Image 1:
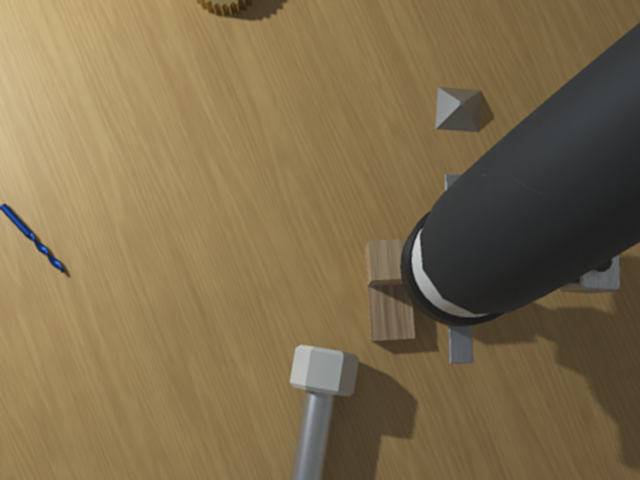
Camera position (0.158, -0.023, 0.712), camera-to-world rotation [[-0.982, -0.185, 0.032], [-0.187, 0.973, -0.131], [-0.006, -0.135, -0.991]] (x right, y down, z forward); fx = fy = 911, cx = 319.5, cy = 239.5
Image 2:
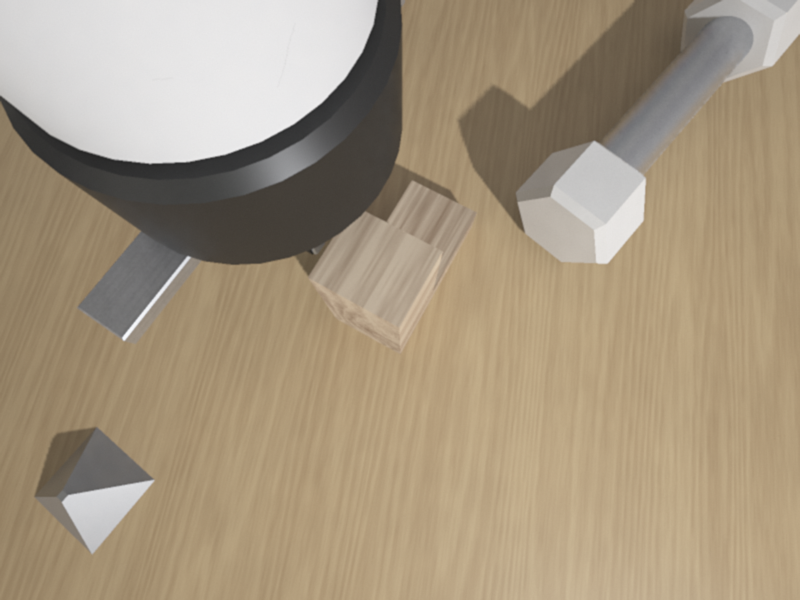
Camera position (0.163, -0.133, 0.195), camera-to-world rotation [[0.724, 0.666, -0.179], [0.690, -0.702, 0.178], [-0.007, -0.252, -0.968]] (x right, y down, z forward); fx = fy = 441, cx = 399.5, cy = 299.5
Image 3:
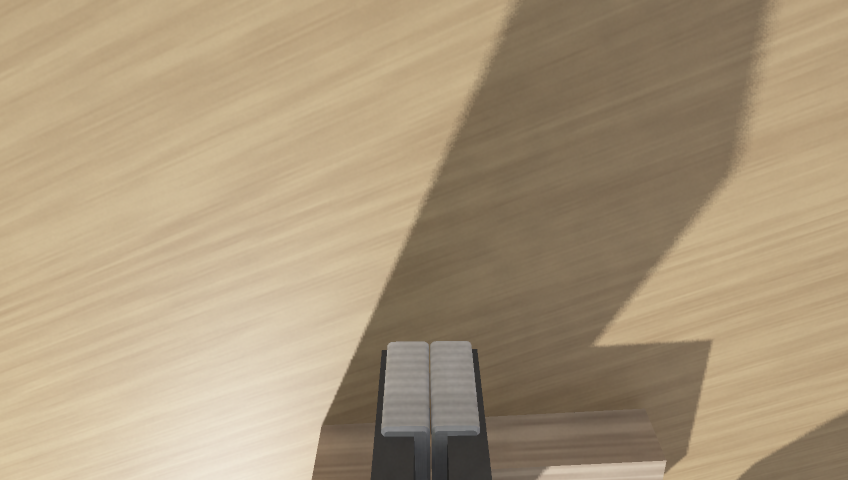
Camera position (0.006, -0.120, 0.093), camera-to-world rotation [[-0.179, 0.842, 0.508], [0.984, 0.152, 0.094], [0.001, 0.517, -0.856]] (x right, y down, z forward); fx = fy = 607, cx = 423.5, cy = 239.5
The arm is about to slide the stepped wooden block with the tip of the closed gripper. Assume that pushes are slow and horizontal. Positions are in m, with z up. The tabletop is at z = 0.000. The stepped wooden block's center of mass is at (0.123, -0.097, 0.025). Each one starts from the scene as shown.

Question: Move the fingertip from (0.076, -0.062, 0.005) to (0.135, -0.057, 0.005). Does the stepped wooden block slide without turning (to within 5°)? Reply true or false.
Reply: false

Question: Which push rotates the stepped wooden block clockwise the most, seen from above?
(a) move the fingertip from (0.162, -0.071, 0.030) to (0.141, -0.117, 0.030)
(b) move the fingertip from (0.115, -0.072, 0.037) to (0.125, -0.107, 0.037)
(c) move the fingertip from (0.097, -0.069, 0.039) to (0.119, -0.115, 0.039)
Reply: (a)

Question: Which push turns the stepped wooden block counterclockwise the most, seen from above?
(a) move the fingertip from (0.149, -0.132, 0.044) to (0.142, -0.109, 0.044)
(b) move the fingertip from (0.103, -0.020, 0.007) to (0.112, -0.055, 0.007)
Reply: (a)
